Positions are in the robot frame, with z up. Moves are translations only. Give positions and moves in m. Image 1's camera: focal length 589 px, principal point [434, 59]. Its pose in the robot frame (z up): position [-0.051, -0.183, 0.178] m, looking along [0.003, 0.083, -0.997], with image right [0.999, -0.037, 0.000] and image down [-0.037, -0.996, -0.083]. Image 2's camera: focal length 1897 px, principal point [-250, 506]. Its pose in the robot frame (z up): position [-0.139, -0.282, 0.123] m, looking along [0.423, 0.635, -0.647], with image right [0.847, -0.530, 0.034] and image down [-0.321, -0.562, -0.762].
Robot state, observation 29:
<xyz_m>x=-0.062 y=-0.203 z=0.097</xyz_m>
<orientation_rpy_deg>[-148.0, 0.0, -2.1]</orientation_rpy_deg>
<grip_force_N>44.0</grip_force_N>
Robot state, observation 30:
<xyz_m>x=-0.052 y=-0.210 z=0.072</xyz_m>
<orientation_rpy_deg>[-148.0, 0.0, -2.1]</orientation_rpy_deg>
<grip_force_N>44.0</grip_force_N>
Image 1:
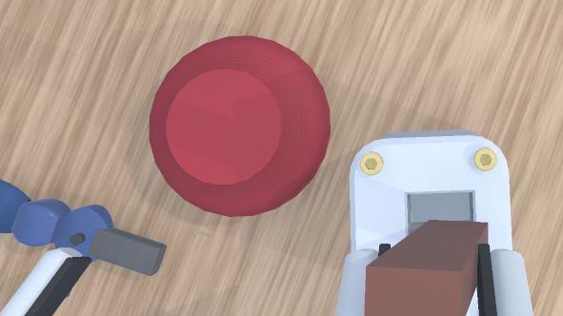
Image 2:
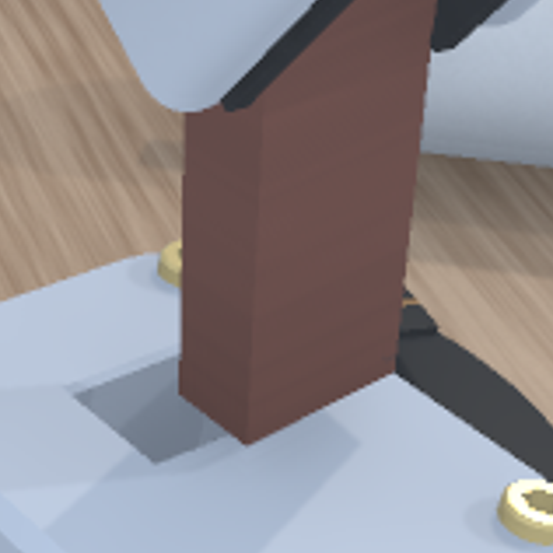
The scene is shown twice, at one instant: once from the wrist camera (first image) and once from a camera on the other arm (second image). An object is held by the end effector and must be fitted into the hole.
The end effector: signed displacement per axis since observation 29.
x=0.010 y=-0.007 z=-0.025
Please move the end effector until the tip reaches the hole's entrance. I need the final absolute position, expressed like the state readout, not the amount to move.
x=-0.056 y=-0.205 z=0.069
